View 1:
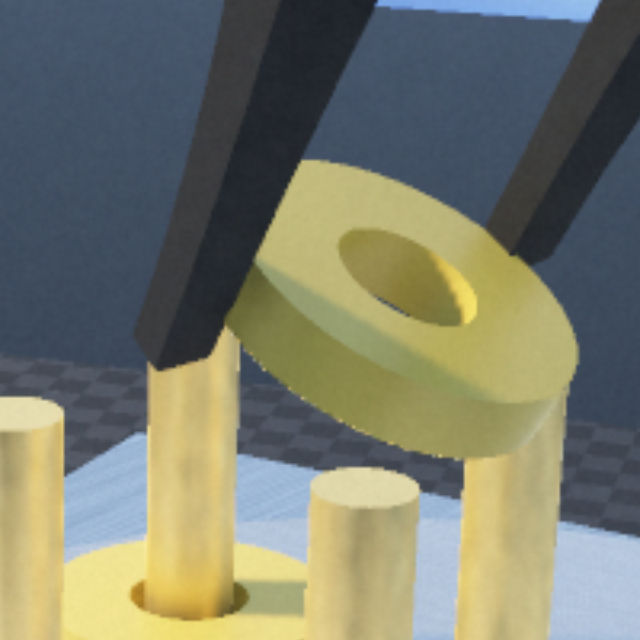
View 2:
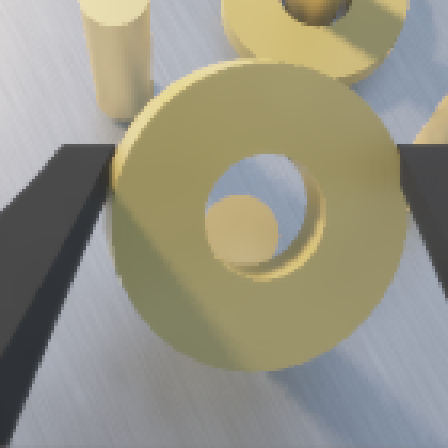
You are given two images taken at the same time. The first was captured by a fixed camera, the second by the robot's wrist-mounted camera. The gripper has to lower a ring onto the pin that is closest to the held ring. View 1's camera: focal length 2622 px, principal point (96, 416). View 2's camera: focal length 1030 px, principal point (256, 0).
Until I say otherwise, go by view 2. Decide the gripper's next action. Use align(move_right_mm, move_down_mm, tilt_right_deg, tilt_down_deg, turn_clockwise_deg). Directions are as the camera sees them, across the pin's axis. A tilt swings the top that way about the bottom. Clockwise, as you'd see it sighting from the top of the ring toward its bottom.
align(-0.2, -0.1, -12, -24, 0)
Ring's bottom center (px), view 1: (373, 334)
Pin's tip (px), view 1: (365, 487)
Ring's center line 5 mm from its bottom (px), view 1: (396, 296)
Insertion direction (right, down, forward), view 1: [-0.01, 0.94, 0.34]
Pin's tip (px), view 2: (240, 233)
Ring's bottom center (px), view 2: (249, 205)
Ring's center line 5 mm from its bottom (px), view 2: (260, 212)
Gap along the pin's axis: 16.7 mm
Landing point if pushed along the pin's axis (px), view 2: (241, 233)
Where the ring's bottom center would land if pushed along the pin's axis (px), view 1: (366, 487)
